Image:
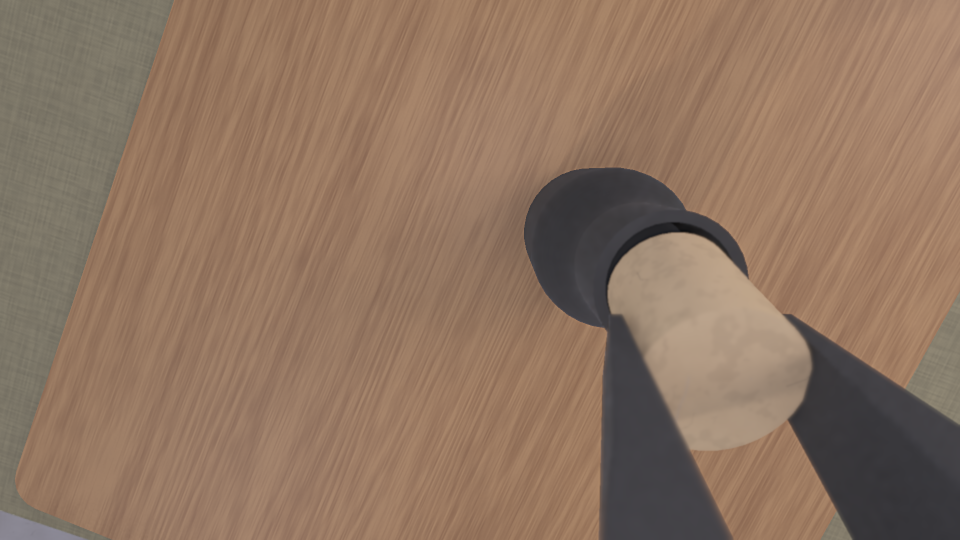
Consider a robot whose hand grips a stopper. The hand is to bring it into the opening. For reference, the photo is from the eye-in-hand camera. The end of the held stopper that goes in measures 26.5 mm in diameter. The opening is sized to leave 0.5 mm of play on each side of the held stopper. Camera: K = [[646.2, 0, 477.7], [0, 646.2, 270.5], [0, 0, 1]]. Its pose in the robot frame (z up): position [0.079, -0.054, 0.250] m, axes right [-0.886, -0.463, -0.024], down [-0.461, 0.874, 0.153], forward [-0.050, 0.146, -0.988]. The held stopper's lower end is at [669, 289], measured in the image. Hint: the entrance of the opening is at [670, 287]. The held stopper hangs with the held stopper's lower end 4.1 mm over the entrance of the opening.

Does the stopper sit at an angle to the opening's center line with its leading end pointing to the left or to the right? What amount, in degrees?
1 degree left
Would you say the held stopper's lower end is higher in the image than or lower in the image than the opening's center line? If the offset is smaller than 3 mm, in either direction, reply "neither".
neither
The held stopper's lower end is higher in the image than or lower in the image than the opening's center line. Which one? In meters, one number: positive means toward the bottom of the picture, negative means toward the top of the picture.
-0.0003
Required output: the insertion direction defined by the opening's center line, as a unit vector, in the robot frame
[0.00, 0.00, -1.00]
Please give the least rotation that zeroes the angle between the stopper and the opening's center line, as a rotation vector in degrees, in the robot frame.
[16, 10, 0]
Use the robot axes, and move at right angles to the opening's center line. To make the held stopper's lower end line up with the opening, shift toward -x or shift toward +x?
-x
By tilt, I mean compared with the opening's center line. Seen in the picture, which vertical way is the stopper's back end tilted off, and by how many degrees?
Down, 18°
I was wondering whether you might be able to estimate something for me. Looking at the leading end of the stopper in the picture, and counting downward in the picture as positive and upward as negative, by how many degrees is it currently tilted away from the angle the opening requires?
-18°
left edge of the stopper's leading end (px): [608, 289]
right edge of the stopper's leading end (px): [731, 288]
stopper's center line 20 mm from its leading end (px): [699, 343]
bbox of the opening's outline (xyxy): [605, 222, 736, 350]
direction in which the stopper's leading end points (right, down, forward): [0.00, -0.45, 0.89]
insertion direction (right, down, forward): [0.02, -0.15, 0.99]
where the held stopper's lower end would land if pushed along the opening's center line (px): [664, 285]
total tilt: 18 degrees
